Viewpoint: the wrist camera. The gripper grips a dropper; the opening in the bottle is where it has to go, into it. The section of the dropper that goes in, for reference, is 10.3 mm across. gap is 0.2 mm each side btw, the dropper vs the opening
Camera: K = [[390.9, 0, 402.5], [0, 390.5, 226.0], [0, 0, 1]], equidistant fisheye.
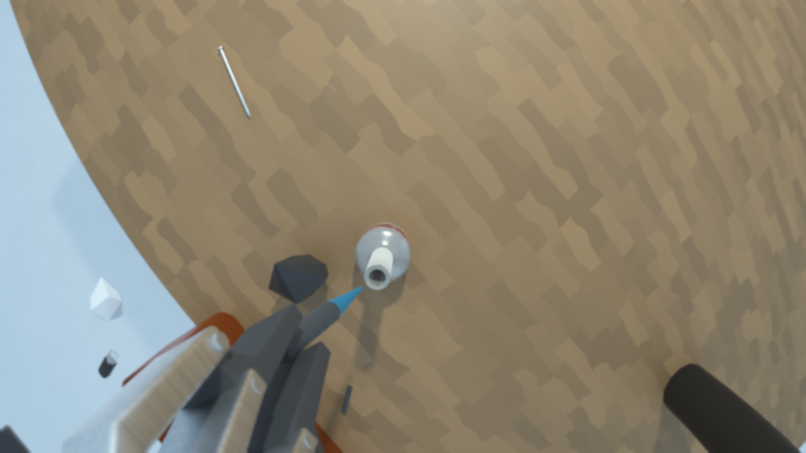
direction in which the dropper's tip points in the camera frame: [0.20, -0.08, 0.98]
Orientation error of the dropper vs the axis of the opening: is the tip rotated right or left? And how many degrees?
12° right
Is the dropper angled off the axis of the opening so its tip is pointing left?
no
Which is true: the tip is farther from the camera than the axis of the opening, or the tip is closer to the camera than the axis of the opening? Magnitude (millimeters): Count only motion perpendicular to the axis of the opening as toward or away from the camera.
8.3 mm farther
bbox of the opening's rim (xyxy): [368, 269, 385, 285]
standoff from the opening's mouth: 2.8 mm
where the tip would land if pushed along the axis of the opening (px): x=362, y=286
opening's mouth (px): x=377, y=277
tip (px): x=361, y=287
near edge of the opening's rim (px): x=379, y=269
